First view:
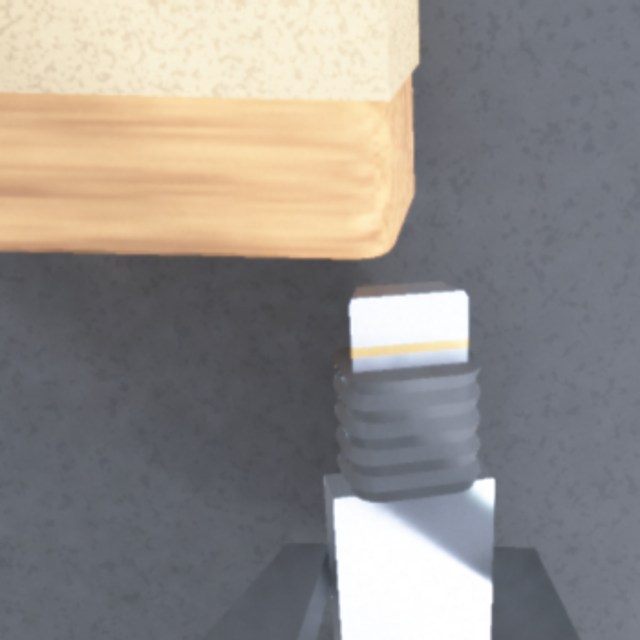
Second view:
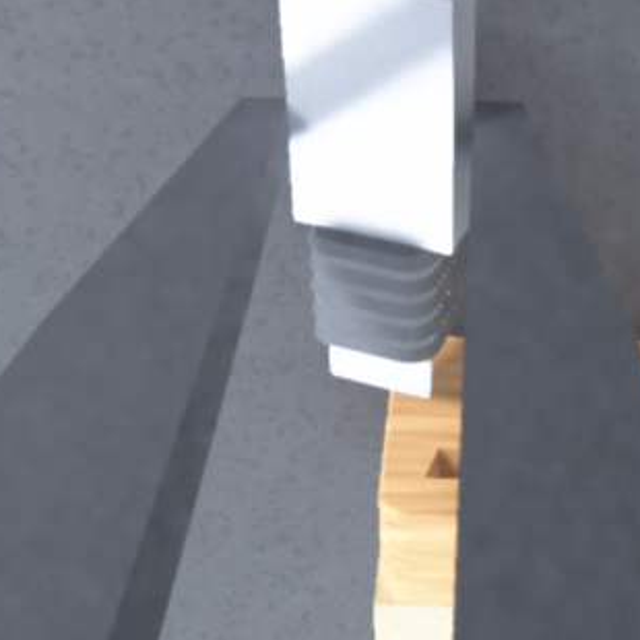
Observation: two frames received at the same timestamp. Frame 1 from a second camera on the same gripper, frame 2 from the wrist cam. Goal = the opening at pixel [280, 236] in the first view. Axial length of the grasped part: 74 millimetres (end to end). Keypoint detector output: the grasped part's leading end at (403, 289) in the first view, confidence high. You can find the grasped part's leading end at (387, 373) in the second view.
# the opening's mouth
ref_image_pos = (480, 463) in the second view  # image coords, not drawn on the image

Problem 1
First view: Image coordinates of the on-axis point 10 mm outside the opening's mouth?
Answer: (285, 306)
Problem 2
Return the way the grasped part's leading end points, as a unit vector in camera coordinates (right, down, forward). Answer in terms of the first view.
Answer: [0.02, -0.88, -0.47]
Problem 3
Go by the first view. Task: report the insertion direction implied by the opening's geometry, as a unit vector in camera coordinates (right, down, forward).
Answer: [0.02, -0.88, -0.47]
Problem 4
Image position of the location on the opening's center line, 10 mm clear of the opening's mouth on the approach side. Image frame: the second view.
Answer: (480, 418)
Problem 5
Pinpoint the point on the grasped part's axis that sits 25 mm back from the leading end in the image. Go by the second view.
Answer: (384, 254)
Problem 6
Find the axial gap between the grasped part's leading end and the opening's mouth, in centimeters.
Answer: 1.01
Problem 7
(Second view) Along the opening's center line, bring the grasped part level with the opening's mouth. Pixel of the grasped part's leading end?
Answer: (389, 418)
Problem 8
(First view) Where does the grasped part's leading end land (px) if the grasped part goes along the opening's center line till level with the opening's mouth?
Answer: (402, 222)
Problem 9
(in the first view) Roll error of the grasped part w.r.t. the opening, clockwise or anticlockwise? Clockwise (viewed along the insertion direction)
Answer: clockwise
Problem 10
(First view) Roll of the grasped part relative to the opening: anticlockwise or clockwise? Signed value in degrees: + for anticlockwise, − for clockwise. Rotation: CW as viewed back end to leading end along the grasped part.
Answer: -19
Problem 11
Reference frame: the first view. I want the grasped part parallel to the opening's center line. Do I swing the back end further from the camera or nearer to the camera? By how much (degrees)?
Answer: 0°
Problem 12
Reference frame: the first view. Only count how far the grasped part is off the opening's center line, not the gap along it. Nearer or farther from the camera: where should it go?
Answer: nearer
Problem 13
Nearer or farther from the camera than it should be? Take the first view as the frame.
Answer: farther
